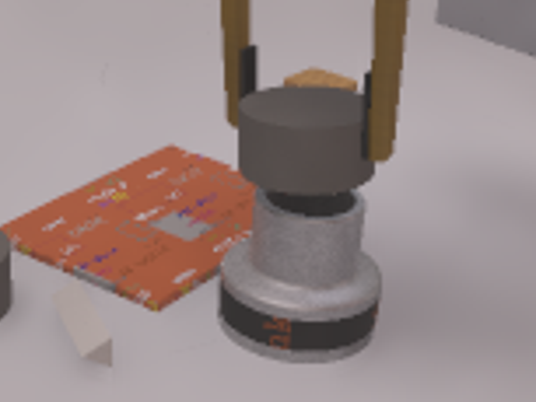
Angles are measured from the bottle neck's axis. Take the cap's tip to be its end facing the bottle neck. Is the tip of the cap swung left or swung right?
It's swung right.
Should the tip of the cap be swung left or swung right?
It should be swung left.
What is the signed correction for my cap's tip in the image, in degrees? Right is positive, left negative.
-4.8°
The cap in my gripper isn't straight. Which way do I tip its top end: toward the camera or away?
Toward the camera.
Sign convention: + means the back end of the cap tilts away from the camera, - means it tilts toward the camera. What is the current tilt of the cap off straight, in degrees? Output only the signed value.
+2.6
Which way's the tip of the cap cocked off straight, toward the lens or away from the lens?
Toward
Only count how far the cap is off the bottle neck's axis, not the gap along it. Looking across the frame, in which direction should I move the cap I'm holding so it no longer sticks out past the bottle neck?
To the right.
